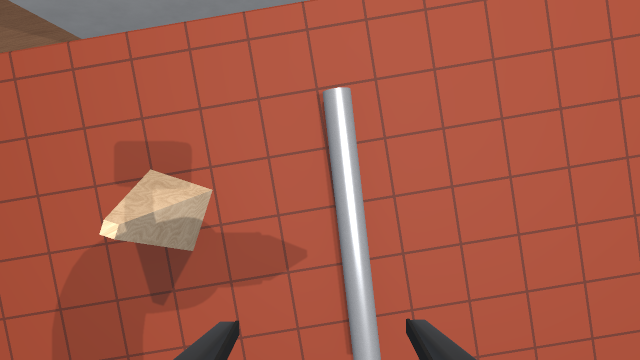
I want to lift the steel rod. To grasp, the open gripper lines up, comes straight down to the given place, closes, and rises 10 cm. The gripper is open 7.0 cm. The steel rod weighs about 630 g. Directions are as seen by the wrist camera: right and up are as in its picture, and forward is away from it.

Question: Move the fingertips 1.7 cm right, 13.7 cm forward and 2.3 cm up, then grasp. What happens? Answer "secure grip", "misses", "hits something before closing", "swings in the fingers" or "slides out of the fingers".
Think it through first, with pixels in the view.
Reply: Open fingertips: (299, 228) and (387, 227)
Their height above the table: 0.9 cm
Way in: clear.
The fingers overlap it by 1.3 cm from their tips.
Width at the pads: 2.1 cm
Once gripped, the pads press on it about 5° from head-on.
Weight: about 630 g
Center of mass: (352, 226), 0.2 cm horizontally from the middle of where it's gripped
The pads can hold that.
Answer: secure grip

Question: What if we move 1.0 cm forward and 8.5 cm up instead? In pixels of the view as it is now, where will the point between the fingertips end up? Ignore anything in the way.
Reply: (322, 127)

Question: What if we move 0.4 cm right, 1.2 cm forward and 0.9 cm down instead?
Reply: (332, 336)

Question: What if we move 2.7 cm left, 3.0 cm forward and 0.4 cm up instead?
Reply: (268, 294)

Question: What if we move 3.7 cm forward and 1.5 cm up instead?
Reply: (322, 268)

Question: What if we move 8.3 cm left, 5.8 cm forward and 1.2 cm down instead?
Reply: (179, 305)
